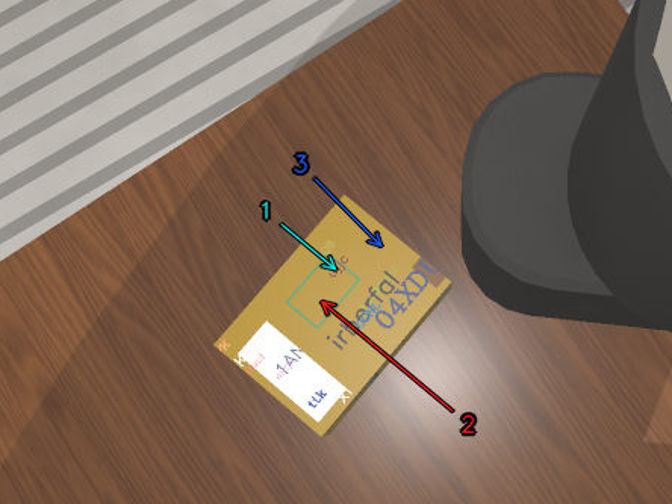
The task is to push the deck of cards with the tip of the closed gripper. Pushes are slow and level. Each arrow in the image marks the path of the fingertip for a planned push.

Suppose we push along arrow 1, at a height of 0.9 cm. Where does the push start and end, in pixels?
From [281, 224] to [335, 268]

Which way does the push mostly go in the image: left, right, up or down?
right

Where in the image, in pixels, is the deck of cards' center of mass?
[336, 315]

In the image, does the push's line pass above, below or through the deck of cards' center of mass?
Above it

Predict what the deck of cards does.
It slides, and turns clockwise by about 20° (seen from above).
